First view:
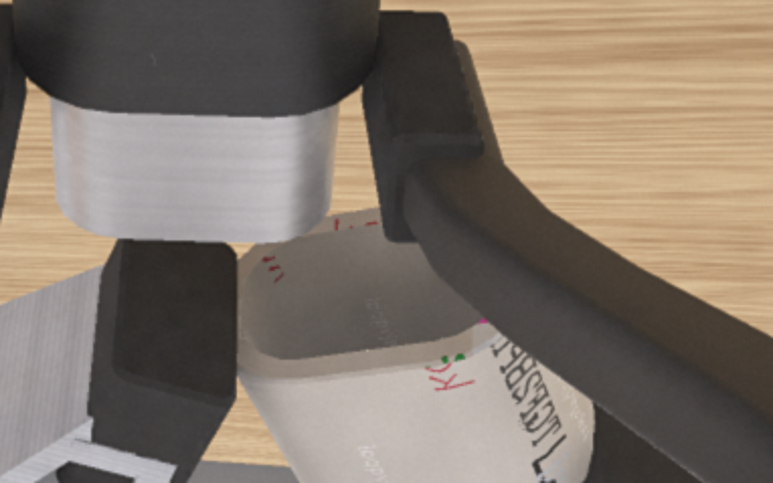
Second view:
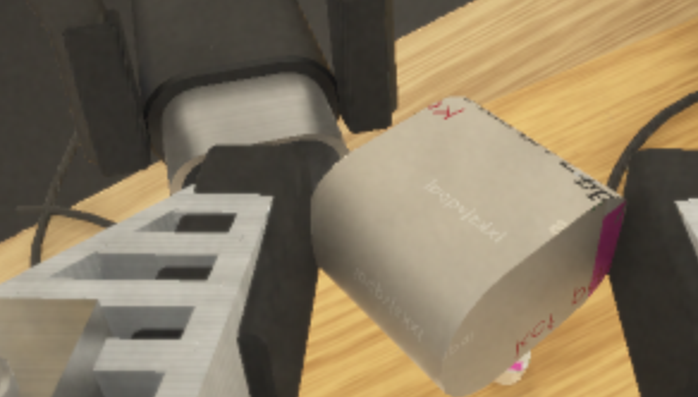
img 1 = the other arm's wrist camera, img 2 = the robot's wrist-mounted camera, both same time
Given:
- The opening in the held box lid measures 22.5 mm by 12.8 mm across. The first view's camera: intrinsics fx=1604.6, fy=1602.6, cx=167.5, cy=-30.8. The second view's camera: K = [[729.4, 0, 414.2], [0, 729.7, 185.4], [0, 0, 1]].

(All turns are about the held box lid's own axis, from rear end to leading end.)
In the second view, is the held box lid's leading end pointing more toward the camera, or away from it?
Away

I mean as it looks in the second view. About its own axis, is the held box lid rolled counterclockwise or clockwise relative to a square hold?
Counterclockwise

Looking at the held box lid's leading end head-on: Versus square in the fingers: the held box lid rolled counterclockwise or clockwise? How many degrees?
4° clockwise

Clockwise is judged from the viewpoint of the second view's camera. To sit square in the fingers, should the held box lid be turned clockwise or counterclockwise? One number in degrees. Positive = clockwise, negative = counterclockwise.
4

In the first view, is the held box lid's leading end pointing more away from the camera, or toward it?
Toward

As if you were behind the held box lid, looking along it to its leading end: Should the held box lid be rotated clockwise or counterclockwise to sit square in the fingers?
Clockwise
